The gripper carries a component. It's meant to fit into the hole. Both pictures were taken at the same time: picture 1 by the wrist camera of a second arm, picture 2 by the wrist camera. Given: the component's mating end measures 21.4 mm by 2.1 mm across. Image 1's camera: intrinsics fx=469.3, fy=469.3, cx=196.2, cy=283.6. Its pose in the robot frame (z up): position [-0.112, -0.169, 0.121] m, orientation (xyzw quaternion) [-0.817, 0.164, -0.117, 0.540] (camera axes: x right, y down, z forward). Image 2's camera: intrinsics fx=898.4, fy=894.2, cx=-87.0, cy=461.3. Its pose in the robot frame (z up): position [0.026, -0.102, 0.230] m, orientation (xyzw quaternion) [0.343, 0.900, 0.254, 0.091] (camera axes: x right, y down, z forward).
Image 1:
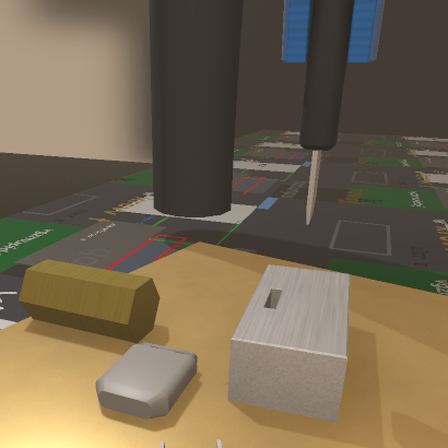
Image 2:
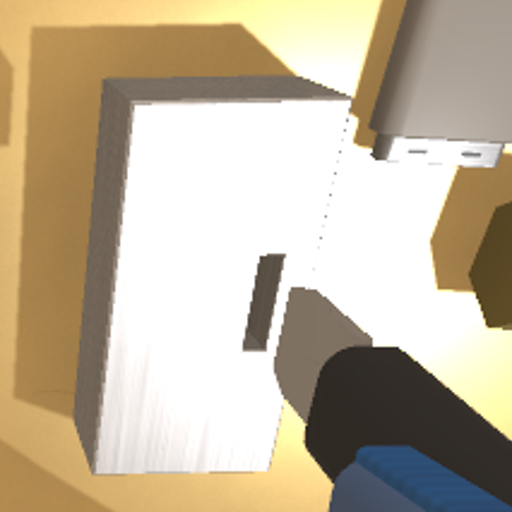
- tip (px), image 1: (309, 219)
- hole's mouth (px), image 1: (273, 298)
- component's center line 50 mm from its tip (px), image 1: (323, 99)
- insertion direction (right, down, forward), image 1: [-0.01, 0.92, 0.39]
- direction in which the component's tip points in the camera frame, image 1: [-0.02, 0.92, 0.40]
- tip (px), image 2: (283, 327)
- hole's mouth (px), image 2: (262, 304)
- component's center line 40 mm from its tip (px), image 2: (375, 424)
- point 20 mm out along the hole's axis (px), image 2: (292, 336)
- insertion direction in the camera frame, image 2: [-0.01, -0.52, 0.85]
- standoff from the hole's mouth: 47 mm
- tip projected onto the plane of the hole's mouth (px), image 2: (212, 251)
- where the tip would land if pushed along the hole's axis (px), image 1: (299, 313)
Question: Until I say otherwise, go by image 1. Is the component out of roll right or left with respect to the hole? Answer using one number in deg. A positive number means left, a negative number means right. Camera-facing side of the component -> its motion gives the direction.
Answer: 0.7
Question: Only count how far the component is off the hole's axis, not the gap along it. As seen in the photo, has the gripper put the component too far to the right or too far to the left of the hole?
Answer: It has put it too far to the right.
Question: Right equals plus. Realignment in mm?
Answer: -13 mm
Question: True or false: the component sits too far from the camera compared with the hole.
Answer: False
